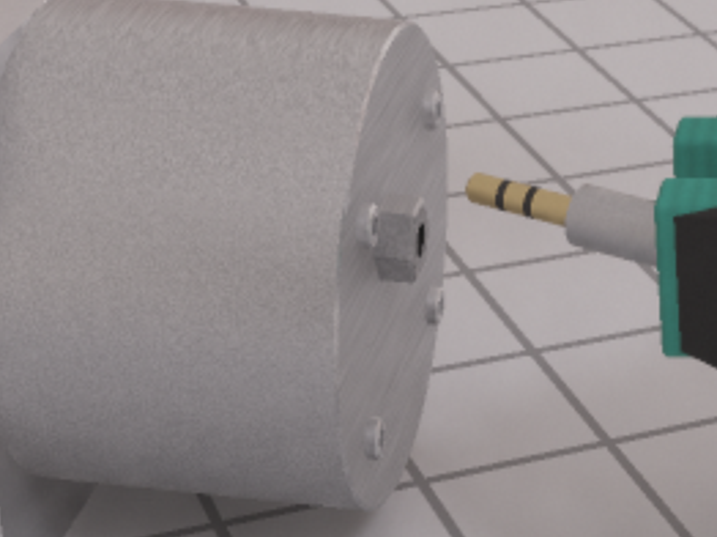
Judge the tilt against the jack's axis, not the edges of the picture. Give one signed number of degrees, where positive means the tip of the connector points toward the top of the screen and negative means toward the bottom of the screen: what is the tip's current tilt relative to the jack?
8
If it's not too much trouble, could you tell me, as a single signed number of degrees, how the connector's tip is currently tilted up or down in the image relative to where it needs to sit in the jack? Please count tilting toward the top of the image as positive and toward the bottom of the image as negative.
+8°
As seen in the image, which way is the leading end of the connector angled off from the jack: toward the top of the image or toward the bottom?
top
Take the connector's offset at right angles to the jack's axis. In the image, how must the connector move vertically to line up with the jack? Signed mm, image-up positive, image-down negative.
-6.6 mm
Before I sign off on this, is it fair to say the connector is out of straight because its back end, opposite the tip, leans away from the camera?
No
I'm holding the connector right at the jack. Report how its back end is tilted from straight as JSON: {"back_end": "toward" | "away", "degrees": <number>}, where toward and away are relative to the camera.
{"back_end": "toward", "degrees": 19}
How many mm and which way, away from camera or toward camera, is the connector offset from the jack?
6.9 mm toward the camera.
